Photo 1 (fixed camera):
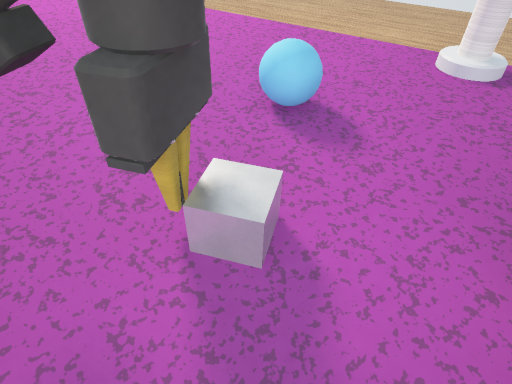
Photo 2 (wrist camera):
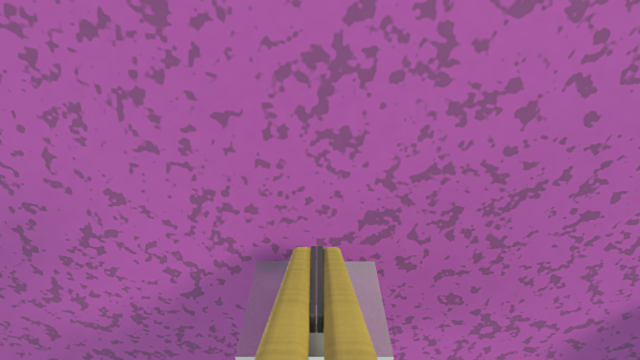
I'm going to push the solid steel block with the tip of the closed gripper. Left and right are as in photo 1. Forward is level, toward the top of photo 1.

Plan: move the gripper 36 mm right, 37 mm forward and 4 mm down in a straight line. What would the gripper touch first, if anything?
The solid steel block
